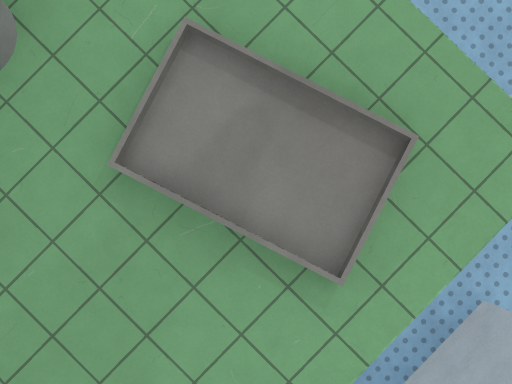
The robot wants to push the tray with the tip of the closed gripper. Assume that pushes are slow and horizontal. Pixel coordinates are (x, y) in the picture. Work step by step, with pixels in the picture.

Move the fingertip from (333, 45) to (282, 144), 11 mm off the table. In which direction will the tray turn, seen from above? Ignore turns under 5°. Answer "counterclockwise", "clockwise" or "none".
Center of mass: (262, 152)
Looking along the push, its line passes 10 mm left of the center of mass.
Pushing on the left turns it clockwise.
Answer: clockwise
